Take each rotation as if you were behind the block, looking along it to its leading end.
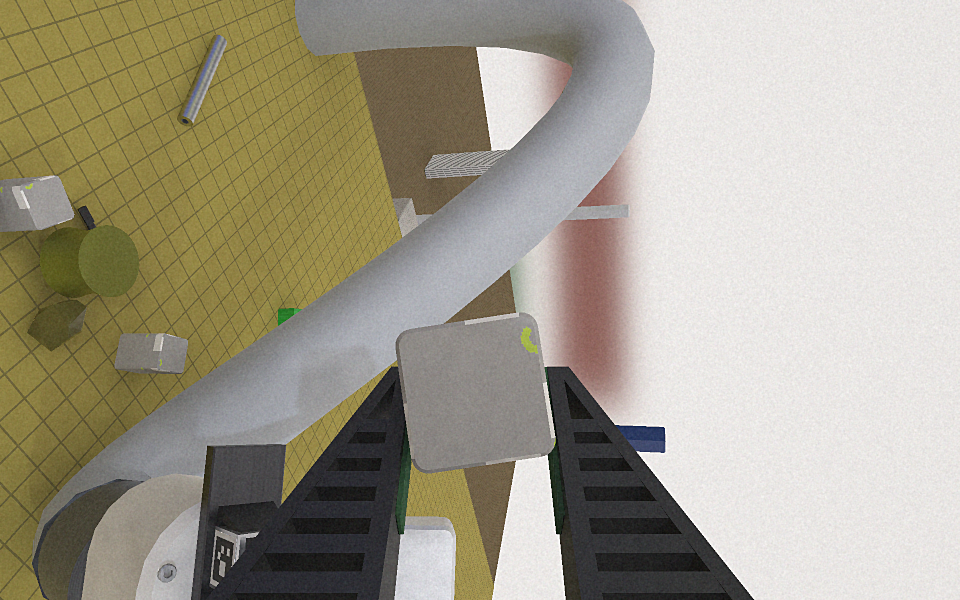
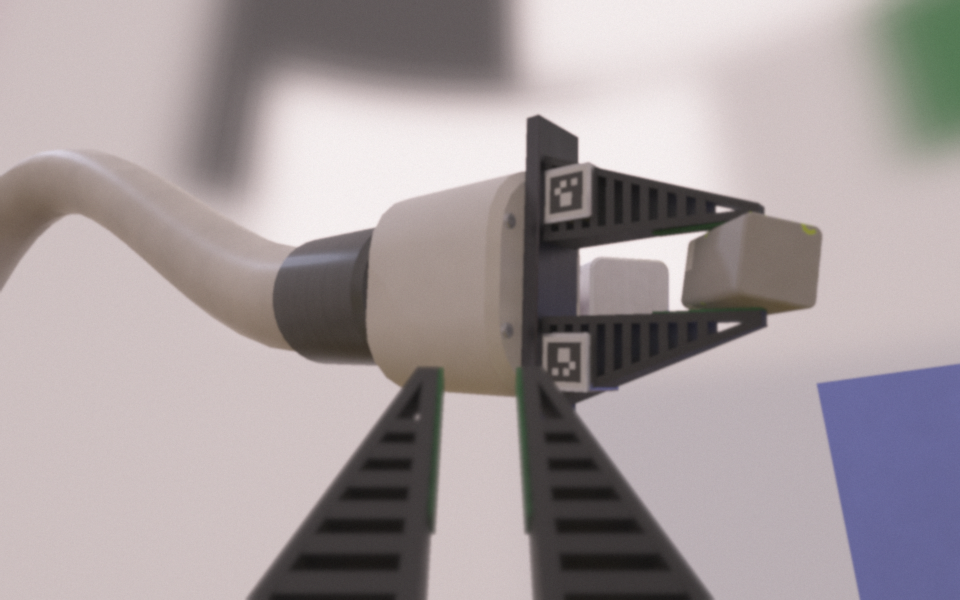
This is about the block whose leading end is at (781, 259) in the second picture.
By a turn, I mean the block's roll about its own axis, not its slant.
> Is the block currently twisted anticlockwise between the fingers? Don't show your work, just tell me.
yes

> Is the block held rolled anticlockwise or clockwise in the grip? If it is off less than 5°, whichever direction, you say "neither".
anticlockwise
